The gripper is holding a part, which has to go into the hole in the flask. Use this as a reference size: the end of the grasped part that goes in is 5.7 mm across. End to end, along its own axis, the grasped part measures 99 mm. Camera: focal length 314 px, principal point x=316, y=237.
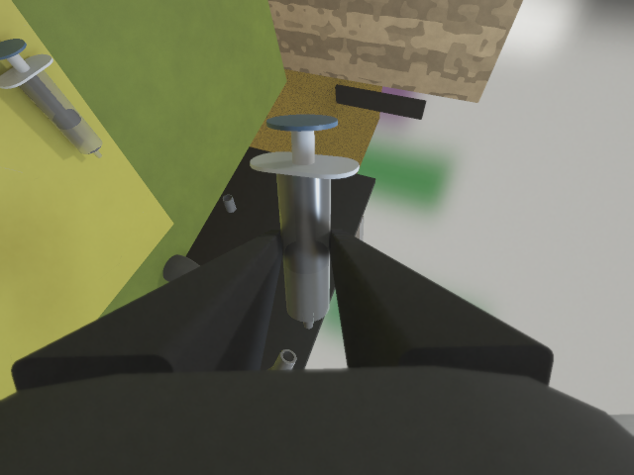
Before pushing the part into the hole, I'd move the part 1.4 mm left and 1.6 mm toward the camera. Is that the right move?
Not yet. That move goes the wrong way. Swing the part's tail end 22 degrees right and 9 degrees away from the camera, pivoting on its leading end. Move the part 1.4 mm left and 1.6 mm away from the camera. Then slide it straight in.
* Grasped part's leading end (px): x=308, y=325
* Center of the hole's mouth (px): x=288, y=356
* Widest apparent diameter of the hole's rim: 12 px
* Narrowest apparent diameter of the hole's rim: 9 px
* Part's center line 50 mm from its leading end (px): x=305, y=240
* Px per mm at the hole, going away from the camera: 1.4
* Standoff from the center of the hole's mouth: 27.5 mm
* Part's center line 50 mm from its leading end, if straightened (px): x=352, y=247
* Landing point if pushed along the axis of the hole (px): x=289, y=359
